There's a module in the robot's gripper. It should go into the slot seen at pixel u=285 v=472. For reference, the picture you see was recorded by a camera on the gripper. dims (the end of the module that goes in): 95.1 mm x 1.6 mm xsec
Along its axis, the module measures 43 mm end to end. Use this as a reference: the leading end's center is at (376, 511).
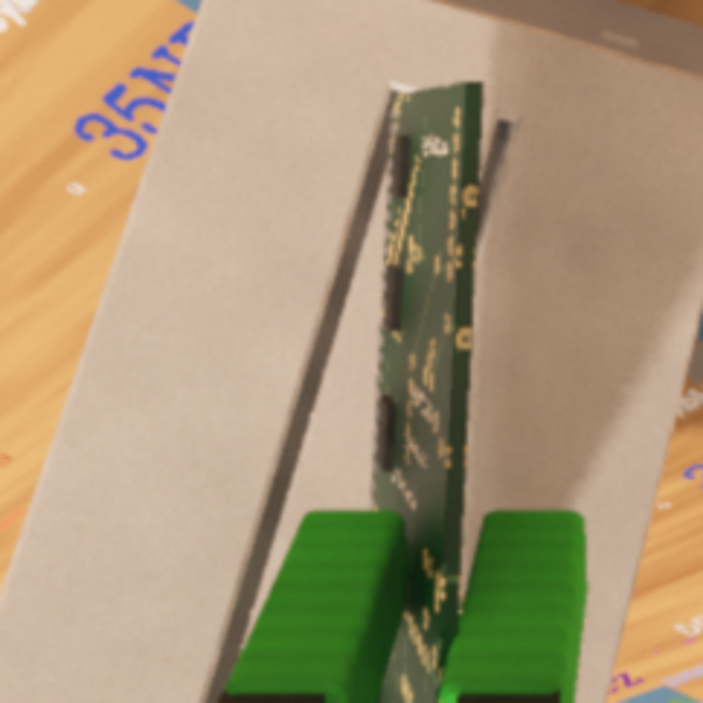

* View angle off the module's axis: 18°

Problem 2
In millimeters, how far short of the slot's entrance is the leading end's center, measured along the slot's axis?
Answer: Unclear when looking along the axis: roughly 1 to 18 mm. A look from the side would settle it.
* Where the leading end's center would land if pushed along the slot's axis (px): (373, 487)
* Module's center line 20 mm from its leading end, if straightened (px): (383, 567)

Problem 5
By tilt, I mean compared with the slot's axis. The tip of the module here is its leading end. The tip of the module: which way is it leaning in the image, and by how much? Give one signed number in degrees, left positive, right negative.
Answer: 6°

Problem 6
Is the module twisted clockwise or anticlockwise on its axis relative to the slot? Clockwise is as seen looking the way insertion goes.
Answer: Anticlockwise

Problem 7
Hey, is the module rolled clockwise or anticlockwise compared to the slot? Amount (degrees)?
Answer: 14° anticlockwise

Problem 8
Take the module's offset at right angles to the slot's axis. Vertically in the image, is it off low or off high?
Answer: Low

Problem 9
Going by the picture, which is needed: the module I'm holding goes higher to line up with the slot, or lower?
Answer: higher

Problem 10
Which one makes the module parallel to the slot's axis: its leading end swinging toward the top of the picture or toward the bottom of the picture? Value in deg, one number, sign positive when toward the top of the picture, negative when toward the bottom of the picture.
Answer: -1

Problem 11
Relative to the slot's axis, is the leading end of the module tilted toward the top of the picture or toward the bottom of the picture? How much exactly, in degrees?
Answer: 1° up
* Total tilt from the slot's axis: 6°
